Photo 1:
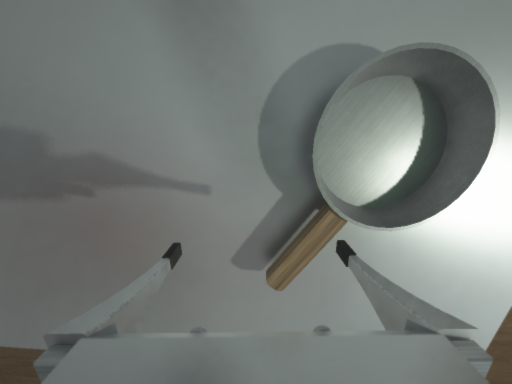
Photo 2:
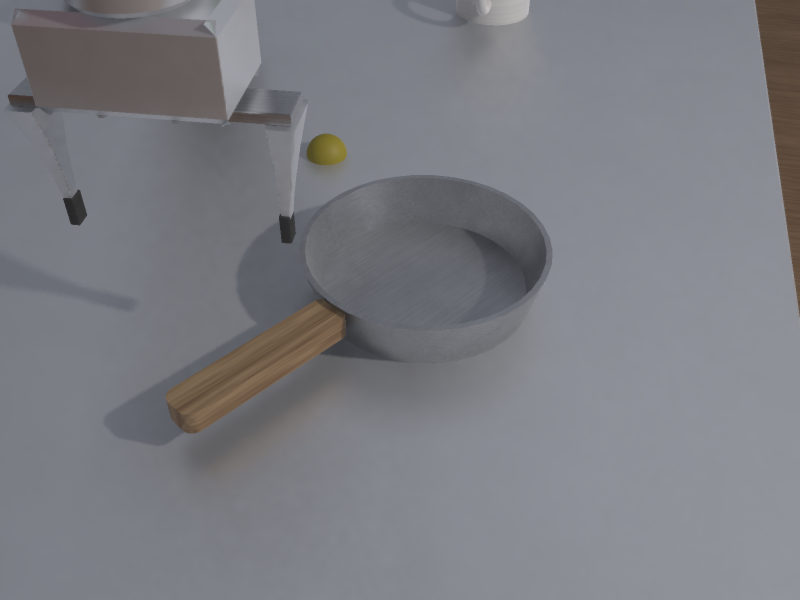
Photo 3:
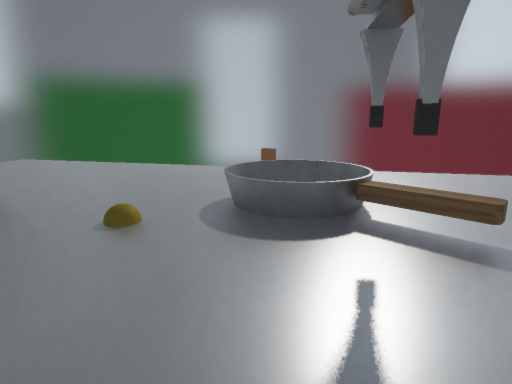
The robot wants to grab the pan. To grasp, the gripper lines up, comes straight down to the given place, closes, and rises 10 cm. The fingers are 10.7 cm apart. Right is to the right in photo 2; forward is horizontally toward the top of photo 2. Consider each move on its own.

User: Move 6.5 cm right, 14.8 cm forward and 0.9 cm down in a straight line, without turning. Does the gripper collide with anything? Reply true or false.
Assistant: false

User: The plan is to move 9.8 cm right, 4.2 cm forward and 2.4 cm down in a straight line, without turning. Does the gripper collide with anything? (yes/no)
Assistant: no
